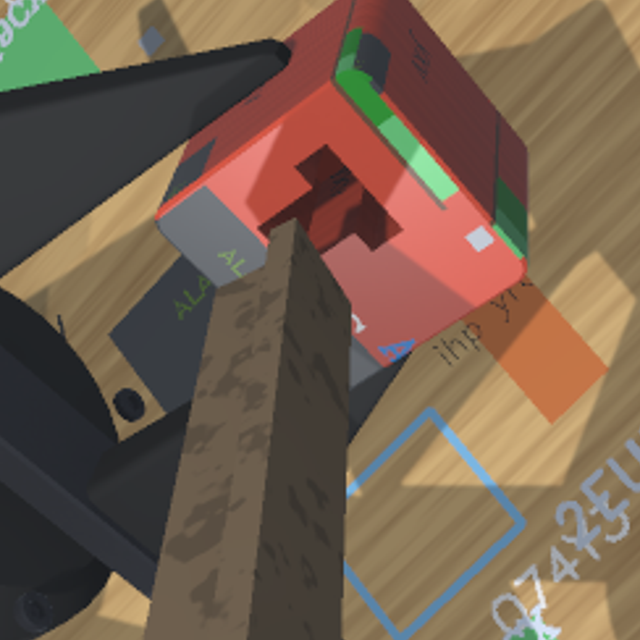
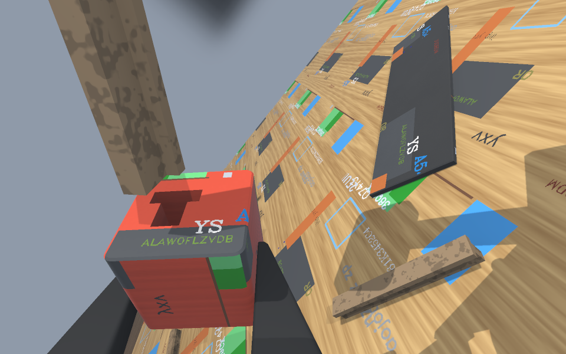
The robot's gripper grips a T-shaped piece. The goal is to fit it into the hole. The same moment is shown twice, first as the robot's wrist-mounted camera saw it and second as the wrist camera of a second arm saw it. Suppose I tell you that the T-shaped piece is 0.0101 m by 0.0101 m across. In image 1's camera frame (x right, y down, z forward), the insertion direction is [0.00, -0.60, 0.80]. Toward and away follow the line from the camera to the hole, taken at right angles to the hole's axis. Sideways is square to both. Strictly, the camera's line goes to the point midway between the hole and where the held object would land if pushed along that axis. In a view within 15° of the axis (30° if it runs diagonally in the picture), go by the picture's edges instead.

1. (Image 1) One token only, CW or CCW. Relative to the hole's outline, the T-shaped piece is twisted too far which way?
CW

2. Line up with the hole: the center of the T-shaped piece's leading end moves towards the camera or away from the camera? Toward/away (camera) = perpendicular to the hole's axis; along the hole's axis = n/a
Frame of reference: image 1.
Towards

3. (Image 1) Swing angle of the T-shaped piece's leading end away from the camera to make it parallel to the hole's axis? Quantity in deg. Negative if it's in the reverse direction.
-6
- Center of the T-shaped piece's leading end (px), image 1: (277, 285)
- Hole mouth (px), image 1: (321, 219)
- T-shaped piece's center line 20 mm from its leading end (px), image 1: (262, 397)
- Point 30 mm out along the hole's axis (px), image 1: (276, 398)
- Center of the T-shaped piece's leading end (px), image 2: (150, 180)
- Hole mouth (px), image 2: (172, 207)
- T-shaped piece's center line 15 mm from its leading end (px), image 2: (125, 105)
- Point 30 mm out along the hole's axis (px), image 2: (122, 73)
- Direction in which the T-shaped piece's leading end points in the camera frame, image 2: [0.07, 0.86, 0.51]
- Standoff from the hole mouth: 10.1 mm
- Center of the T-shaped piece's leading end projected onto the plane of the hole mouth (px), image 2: (164, 217)
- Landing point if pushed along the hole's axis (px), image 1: (291, 232)

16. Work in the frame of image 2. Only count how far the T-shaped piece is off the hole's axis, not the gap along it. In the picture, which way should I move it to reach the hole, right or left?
right

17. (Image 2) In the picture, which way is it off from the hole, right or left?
left

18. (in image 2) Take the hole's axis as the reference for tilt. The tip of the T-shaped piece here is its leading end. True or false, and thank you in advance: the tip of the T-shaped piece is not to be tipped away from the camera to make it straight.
False

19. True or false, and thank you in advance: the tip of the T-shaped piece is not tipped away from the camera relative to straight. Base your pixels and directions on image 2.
True
